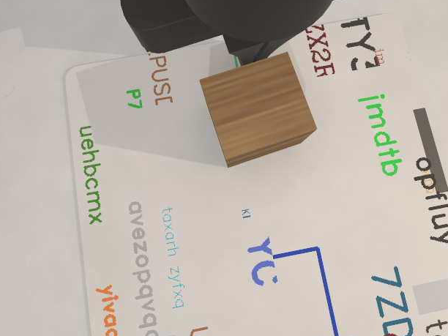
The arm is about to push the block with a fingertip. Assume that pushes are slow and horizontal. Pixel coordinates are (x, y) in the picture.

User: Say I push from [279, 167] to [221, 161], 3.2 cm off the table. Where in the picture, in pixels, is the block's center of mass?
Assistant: [255, 114]

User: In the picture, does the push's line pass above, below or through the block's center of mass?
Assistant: Below it

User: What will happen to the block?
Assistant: It slides, and turns clockwise by about 20° (seen from above).
